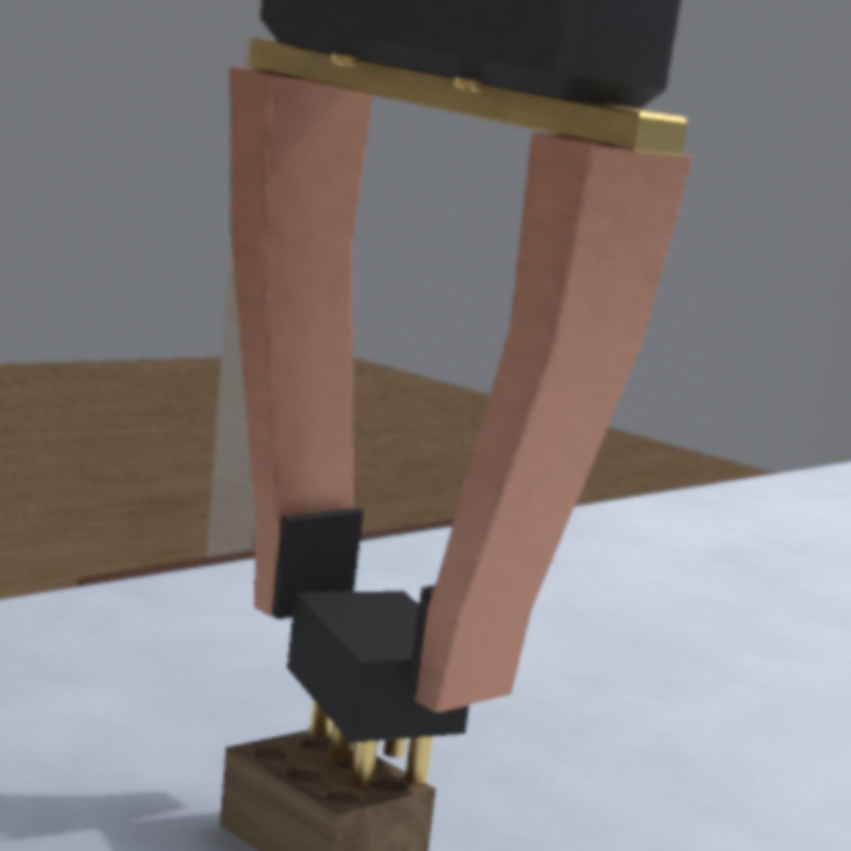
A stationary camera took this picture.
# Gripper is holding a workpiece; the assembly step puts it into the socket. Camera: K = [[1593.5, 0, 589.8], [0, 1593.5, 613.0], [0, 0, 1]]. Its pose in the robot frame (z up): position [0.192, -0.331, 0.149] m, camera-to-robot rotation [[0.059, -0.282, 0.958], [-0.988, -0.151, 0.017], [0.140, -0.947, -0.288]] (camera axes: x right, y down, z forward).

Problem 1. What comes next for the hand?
Tilt the workpiece's back end 3° to the far side, pivoting on its leading end. Turn it 17° counterclockwise, as seen from its back end. Move the workpiece 7.3 mm left and 5.9 mm to the near side. Then guide it straight in.
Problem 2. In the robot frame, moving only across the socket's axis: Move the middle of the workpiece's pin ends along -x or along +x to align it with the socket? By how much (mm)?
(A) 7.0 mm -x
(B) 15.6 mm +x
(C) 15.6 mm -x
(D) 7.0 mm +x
A
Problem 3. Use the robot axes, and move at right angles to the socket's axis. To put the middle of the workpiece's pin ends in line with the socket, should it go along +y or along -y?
+y
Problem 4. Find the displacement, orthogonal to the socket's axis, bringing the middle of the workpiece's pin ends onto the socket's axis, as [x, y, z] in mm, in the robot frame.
[-7.0, 6.2, 0.0]
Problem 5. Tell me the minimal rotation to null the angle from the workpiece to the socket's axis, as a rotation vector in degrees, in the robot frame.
[-1, 2, 0]
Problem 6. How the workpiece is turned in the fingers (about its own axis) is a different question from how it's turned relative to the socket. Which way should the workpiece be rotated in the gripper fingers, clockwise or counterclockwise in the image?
Counterclockwise
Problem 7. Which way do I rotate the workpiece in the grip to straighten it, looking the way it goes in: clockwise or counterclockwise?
counterclockwise
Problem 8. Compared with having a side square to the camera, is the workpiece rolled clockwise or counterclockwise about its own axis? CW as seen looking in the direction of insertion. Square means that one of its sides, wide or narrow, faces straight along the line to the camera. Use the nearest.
Counterclockwise
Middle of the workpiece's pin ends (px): x=366, y=755
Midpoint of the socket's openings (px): x=330, y=767
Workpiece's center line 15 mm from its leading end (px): x=374, y=689
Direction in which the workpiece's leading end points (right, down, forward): [-0.16, 0.93, 0.33]
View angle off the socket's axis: 67°
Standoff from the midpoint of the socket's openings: 0.8 mm
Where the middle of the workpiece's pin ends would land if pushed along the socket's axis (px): x=366, y=759
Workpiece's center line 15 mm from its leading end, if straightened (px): x=374, y=688
